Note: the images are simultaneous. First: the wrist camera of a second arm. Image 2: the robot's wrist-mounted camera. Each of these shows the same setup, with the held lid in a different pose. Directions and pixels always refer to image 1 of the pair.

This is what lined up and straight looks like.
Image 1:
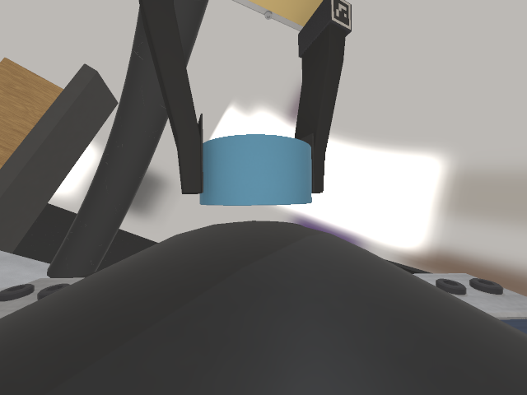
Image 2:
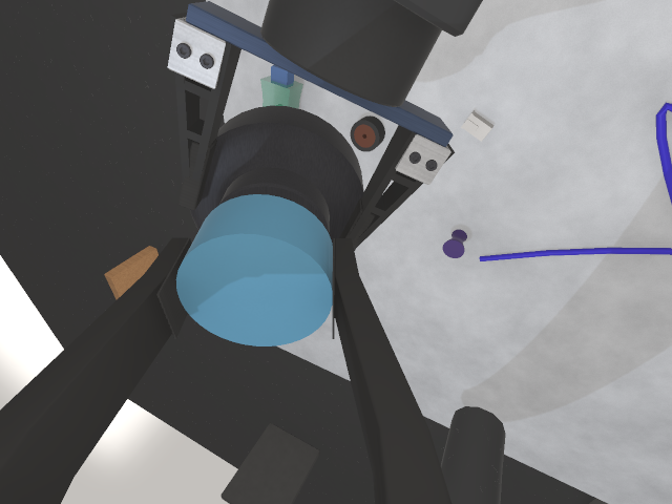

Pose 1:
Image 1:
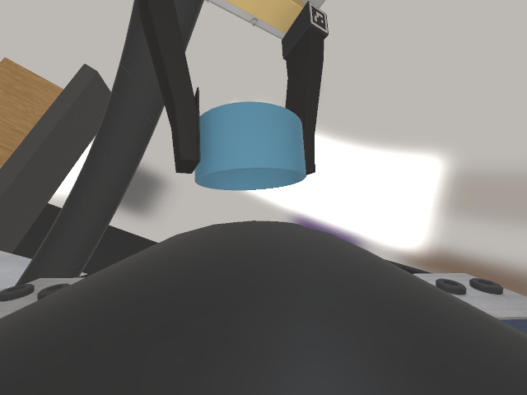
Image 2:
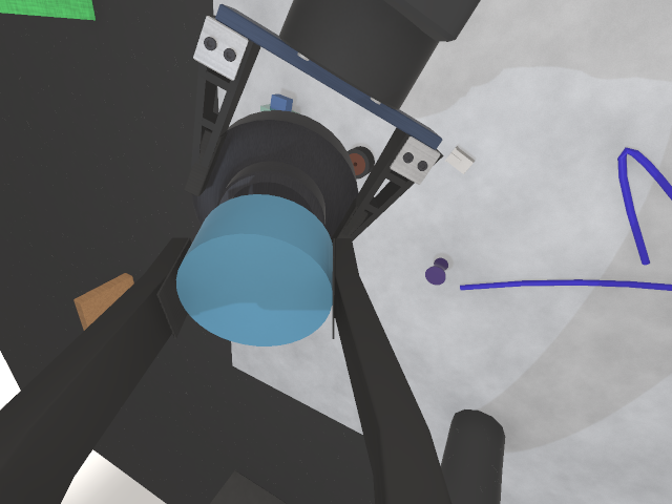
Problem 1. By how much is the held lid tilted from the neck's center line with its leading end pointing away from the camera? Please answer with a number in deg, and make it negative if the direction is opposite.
-6
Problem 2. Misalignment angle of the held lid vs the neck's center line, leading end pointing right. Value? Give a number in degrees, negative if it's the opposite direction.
2
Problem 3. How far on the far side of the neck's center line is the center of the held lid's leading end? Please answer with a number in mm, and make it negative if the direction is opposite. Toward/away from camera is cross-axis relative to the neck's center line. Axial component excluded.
1
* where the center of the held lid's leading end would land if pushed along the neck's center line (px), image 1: (252, 226)
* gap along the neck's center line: 24 mm
